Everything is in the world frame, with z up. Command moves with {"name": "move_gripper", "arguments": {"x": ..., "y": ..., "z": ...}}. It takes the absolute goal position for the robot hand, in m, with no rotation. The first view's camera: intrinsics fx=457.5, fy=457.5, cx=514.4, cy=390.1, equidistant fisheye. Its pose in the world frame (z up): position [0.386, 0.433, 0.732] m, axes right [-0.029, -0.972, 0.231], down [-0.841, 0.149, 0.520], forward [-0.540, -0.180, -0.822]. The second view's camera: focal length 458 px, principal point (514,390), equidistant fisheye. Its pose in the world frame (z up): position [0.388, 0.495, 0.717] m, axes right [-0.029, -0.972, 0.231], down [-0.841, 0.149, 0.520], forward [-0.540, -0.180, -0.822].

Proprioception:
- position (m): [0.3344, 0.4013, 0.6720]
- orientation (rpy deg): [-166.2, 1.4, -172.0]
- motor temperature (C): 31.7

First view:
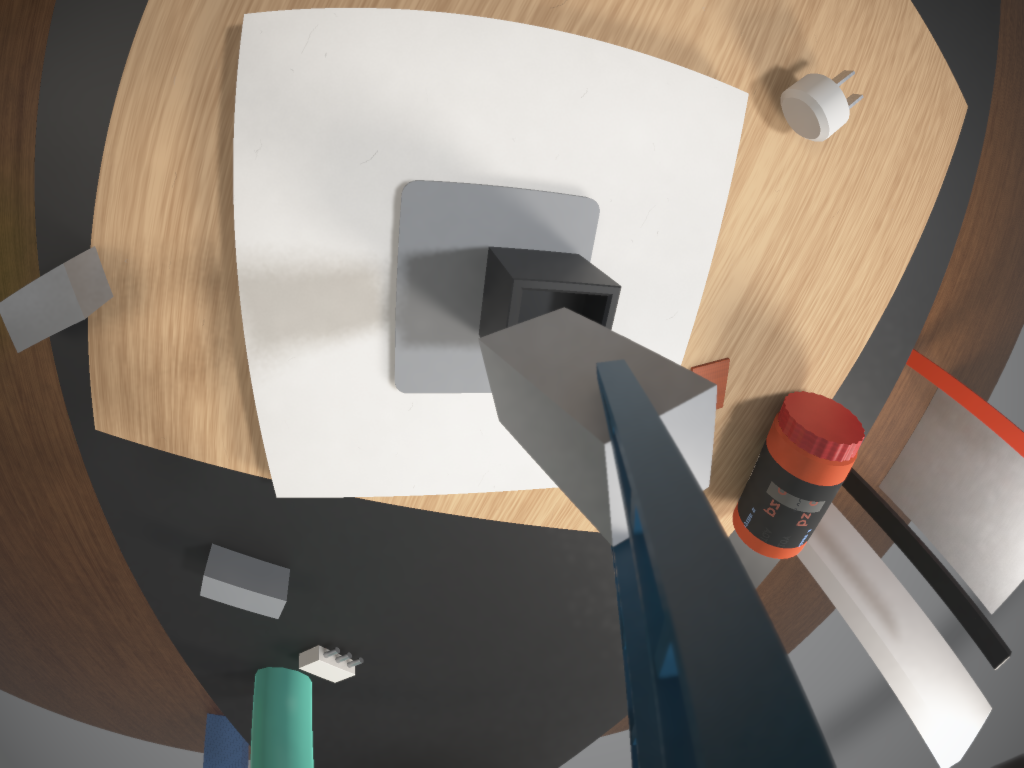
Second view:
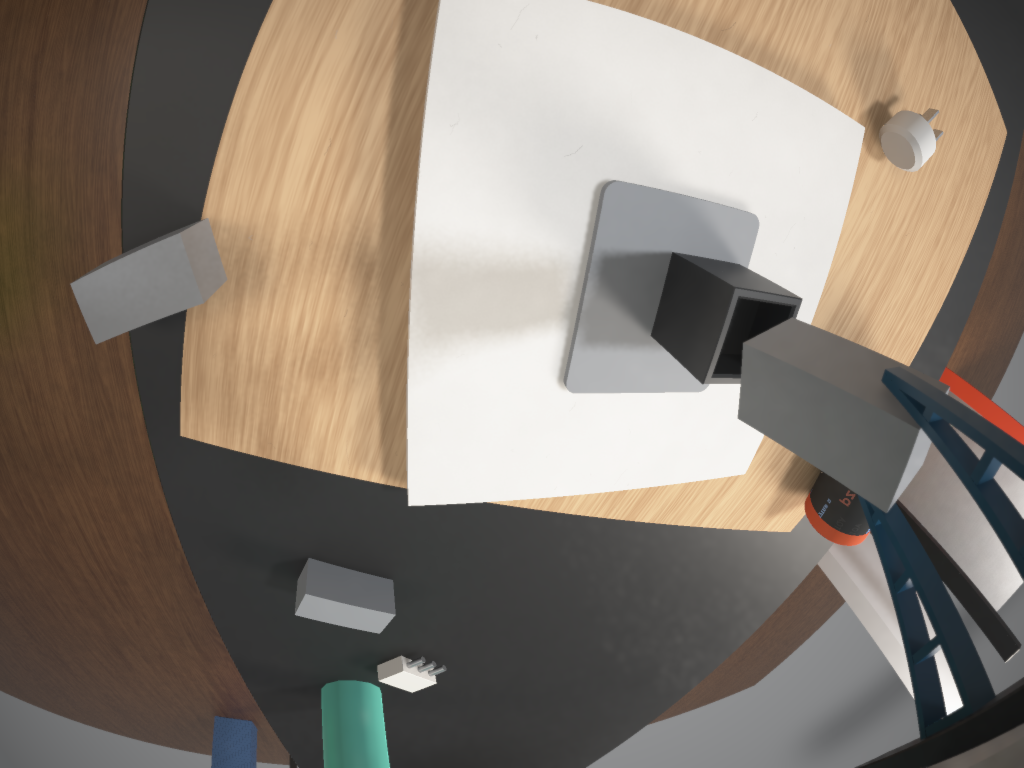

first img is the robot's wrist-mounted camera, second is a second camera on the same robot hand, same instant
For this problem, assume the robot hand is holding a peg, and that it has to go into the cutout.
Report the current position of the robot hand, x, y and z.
[0.3344, 0.4013, 0.6720]

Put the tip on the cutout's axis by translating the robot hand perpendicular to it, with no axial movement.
{"name": "move_gripper", "arguments": {"x": 0.3309, "y": 0.3870, "z": 0.6720}}

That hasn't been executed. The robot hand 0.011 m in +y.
{"name": "move_gripper", "arguments": {"x": 0.3344, "y": 0.4123, "z": 0.6720}}
